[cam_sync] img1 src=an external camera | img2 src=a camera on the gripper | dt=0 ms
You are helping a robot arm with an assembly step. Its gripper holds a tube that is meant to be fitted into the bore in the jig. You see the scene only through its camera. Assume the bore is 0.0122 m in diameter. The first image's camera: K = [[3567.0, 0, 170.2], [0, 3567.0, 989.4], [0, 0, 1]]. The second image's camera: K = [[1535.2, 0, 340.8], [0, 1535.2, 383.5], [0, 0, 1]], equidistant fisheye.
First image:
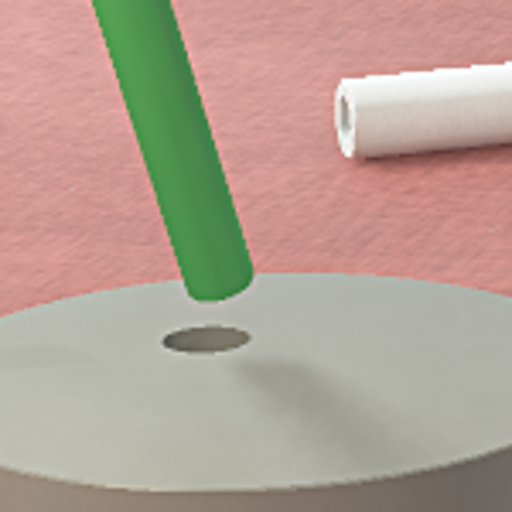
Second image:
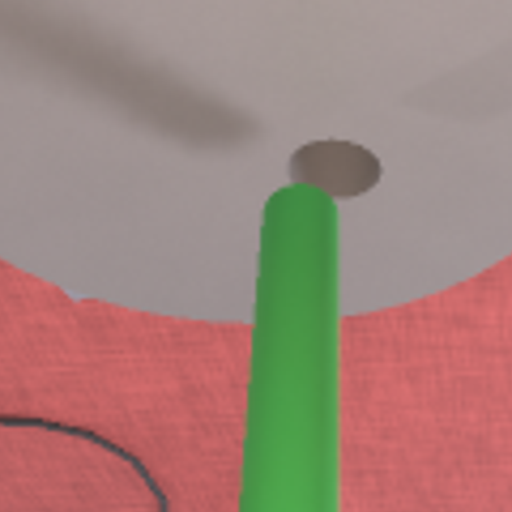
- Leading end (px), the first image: (220, 280)
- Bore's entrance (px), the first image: (206, 339)
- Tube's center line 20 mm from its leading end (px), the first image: (180, 155)
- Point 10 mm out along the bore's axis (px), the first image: (203, 267)
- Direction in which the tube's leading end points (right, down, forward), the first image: [0.27, 0.68, 0.68]
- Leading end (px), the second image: (300, 217)
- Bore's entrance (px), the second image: (334, 169)
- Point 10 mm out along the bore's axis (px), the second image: (331, 231)
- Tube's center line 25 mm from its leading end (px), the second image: (295, 333)
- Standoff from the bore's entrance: 9.2 mm
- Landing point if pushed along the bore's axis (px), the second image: (304, 160)
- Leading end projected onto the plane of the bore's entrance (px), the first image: (223, 346)

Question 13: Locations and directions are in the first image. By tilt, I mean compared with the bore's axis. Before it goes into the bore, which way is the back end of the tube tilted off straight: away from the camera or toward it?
The back end is tilted 17° toward the camera.

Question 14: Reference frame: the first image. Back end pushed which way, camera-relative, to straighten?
Away from the camera.

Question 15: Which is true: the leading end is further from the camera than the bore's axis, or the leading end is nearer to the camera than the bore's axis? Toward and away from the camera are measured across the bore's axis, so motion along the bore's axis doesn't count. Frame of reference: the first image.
Nearer

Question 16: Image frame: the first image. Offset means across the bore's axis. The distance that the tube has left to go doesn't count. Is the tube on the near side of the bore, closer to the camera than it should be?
Yes

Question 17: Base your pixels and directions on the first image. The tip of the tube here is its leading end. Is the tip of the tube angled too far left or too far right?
Too far right

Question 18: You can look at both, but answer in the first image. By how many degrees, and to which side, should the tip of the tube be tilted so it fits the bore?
13° to the left

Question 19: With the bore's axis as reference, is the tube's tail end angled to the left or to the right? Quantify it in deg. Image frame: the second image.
1° right

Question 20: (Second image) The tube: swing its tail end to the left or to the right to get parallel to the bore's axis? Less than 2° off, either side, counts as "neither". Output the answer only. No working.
neither
